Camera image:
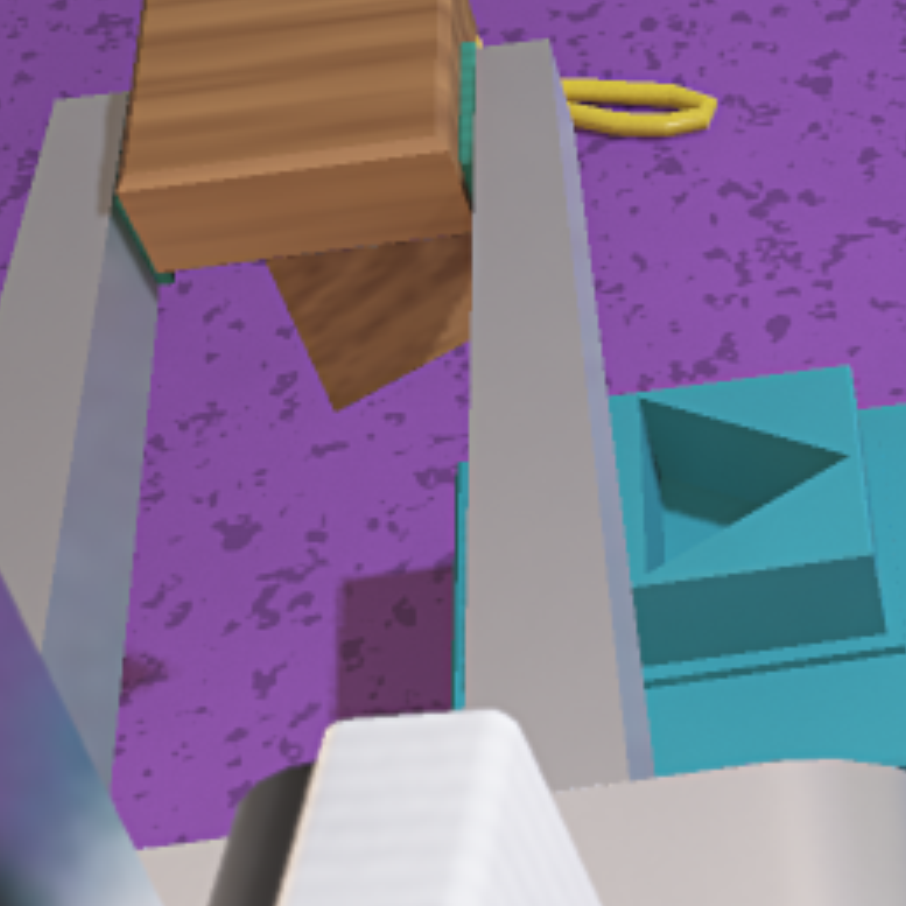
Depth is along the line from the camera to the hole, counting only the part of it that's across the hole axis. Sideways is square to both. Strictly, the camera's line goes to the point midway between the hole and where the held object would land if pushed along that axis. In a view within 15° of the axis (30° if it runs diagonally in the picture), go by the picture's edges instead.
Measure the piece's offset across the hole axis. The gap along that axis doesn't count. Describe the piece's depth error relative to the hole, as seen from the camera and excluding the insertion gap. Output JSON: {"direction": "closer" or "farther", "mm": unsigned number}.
{"direction": "farther", "mm": 13}

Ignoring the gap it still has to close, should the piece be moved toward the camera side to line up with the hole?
Yes

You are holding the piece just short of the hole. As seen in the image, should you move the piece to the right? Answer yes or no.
Yes
